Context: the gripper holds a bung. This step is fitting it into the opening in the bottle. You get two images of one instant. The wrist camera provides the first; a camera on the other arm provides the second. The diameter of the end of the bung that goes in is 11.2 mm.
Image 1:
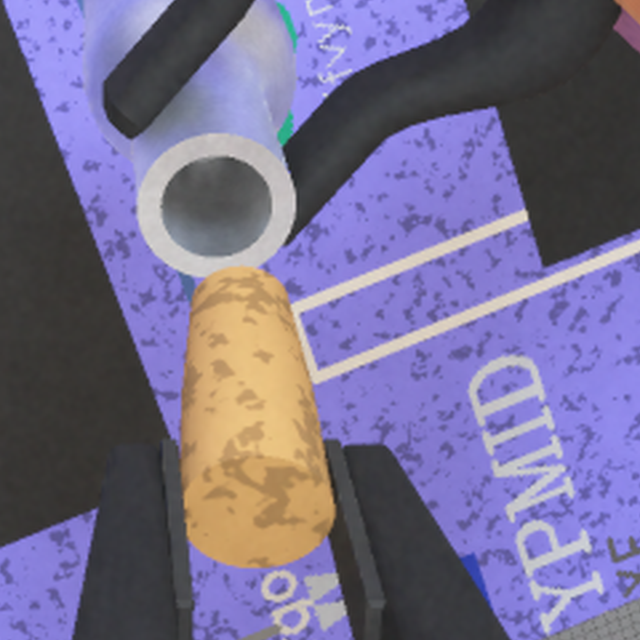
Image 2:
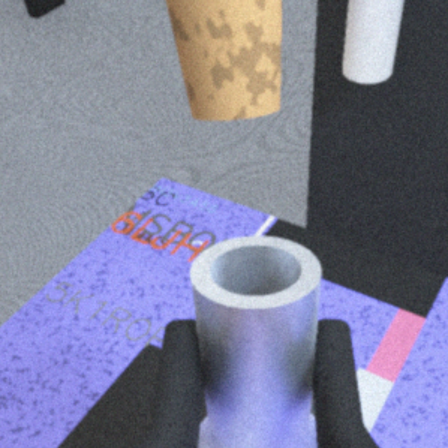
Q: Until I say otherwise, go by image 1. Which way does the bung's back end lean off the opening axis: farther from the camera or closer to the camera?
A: farther

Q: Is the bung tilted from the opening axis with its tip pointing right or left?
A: right

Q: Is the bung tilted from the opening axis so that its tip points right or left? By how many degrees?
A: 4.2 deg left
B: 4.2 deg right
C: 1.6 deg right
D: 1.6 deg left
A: B

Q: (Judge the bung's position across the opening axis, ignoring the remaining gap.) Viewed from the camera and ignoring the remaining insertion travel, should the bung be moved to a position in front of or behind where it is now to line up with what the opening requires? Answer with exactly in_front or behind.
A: in_front

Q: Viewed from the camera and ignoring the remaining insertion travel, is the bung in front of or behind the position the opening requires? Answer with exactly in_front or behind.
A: behind
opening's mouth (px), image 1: [216, 207]
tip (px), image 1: [239, 305]
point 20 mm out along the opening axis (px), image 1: [234, 298]
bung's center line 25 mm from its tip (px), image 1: [255, 502]
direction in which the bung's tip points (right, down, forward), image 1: [0.04, -0.52, 0.85]
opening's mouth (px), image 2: [255, 269]
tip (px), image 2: [236, 111]
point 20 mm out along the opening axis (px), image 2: [251, 95]
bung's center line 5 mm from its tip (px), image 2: [230, 55]
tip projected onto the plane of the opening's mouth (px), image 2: [242, 265]
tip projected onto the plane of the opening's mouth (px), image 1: [222, 222]
